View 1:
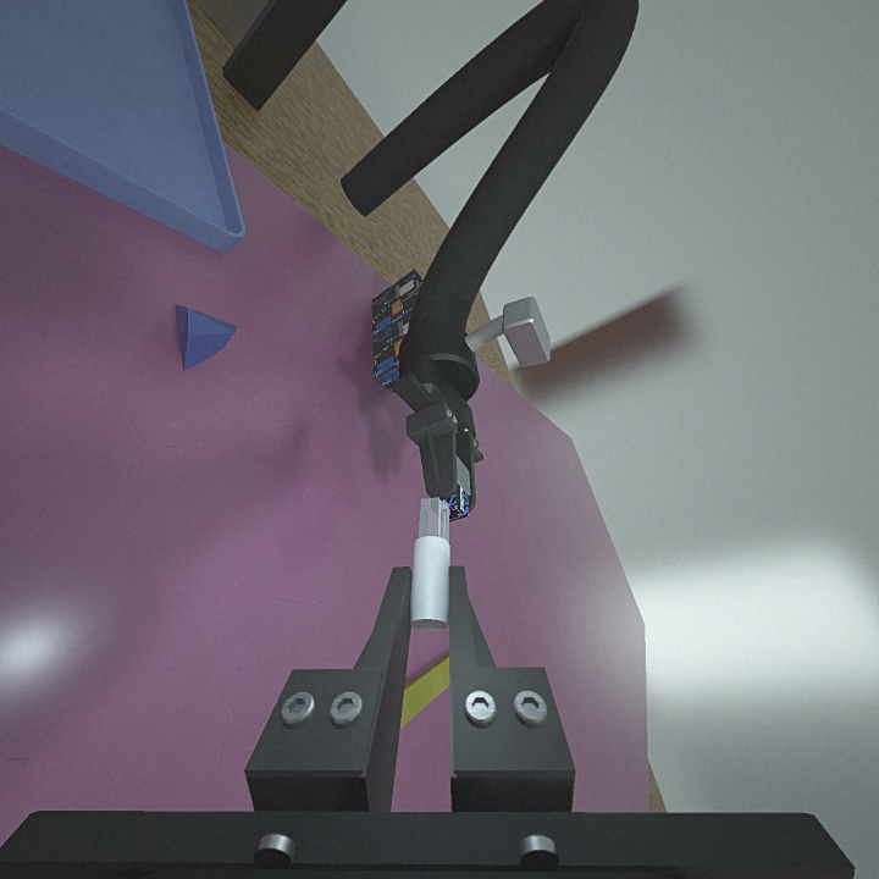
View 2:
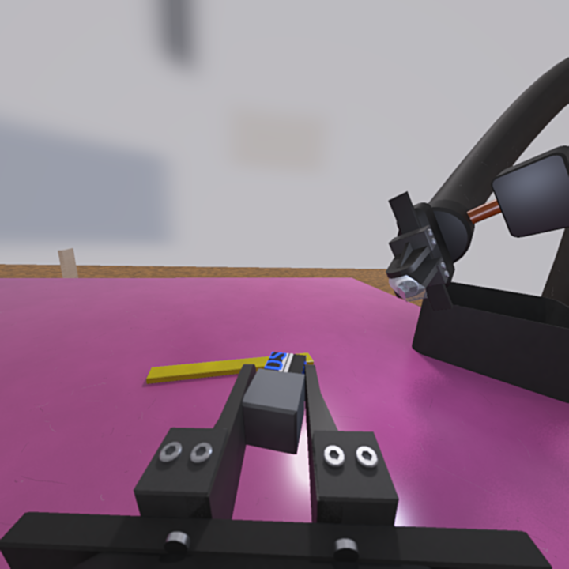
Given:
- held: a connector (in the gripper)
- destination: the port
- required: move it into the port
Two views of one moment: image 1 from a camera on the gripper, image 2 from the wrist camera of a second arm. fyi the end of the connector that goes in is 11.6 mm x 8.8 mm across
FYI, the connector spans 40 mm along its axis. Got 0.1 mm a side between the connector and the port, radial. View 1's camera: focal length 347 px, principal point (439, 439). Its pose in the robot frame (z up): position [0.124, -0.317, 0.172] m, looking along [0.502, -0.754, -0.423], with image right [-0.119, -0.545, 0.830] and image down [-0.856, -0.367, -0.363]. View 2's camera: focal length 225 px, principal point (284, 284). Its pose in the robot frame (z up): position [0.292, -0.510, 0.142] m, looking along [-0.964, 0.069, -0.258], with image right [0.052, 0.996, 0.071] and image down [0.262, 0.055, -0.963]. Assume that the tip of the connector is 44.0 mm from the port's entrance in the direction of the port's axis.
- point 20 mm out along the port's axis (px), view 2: (295, 347)
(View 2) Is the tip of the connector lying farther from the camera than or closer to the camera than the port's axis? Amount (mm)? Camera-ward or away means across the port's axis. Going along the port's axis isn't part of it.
closer, 13 mm
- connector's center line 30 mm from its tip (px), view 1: (430, 590)
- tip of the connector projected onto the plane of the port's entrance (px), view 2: (450, 328)
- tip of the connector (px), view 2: (415, 295)
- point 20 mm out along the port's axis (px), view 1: (450, 543)
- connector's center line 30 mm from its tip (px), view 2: (401, 283)
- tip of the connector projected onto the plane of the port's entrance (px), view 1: (435, 424)
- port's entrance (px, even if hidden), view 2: (289, 367)
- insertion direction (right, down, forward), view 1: [0.01, -0.71, 0.70]
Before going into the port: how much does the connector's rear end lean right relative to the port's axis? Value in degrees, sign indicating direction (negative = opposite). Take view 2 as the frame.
-2
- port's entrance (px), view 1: (450, 513)
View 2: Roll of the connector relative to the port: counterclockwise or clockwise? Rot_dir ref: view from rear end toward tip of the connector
clockwise
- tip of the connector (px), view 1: (433, 506)
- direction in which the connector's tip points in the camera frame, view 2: [-0.20, 0.24, -0.95]
